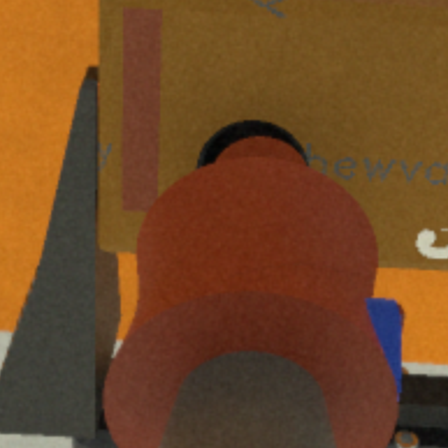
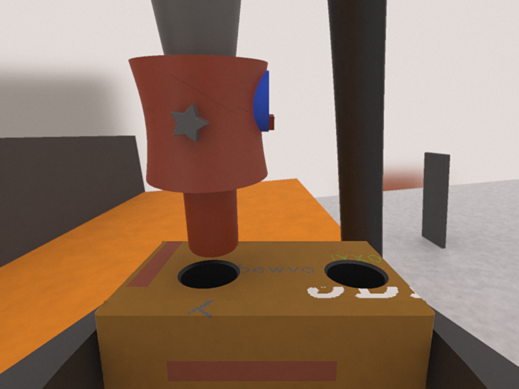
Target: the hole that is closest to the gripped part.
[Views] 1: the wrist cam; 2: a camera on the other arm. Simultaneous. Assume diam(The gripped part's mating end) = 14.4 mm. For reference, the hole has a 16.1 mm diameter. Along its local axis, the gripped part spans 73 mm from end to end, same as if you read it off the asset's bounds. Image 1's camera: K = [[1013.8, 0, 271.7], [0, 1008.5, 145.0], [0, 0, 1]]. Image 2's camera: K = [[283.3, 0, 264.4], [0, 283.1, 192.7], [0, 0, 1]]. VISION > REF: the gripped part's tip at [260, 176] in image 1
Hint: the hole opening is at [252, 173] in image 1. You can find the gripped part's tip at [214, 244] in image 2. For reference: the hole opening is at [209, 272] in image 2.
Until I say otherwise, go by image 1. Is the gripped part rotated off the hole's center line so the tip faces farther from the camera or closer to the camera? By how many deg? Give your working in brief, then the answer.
Tip at [260, 176]
50 mm back along its center line: [250, 417]
If it were straight, that would be at [254, 362]
The difference has a component of 57.5 px farther from the camera
At about 8.08 px/mm, that's 57.5 / 8.08 = 7.1 mm
Its rear end leans asin(7.1 / 50) = 8° that way, so its tip points closer to the camera
Answer: closer, 8 deg

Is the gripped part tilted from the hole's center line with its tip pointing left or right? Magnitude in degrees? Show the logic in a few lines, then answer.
Tip at [260, 176]
50 mm back along its center line: [250, 417]
If it were straight, that would be at [254, 362]
The difference has a component of 2.2 px left
At about 9.58 px/mm, that's 2.2 / 9.58 = 0.2 mm
Its rear end leans asin(0.2 / 50) = 0° that way
Answer: 0 deg

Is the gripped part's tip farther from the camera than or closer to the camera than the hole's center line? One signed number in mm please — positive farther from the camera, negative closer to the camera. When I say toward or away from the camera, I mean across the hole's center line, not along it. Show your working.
Image 1: tip at [260, 176], hole at [252, 173]
Image 2: tip at [214, 244], hole at [209, 272]
Let g be the gap along the axis, d the offset away from image 1's camera, and s the offset to the right in image 1
s ≈ 1.2 mm
In image 1 it looks 0.5 mm out along the axis: 0.38 g + 0.92 d - 0.01 s = 0.5
In image 2 it looks 7.8 mm out along the axis: 0.89 g - 0.44 d - 0.08 s = 7.8
Solving: g = 7.6 mm, d = -2.6 mm
Answer: -2.6

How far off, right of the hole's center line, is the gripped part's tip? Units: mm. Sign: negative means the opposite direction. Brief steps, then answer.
Tip at [260, 176], hole at [252, 173]
Gap along the axis ≈ 7.6 mm
Pushed straight in, it lands at [261, 158]
Its miss has a component of 7.9 px right
Scale that way ≈ 6.39 px/mm
Offset = 7.9 / 6.39 = 1.2 mm
Answer: 1.2

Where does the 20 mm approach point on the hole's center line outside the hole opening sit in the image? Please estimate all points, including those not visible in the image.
[249, 227]

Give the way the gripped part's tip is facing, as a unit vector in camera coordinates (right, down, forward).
[0.01, -0.49, 0.87]

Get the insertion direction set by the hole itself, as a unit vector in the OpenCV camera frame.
[0.00, -0.36, 0.93]

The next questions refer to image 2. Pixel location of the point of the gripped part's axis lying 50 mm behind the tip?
[200, 57]

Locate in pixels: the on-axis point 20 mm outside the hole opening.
[206, 205]

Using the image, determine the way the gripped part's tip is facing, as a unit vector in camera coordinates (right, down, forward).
[0.00, 0.94, 0.33]

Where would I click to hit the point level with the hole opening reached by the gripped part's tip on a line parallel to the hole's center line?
[214, 268]

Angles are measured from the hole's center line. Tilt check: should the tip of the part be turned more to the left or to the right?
left

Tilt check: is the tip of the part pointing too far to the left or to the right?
right

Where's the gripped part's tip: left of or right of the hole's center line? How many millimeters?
right, 1.7 mm

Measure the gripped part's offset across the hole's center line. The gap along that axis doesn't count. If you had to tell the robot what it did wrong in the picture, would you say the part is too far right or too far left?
I'd say it's too far right.
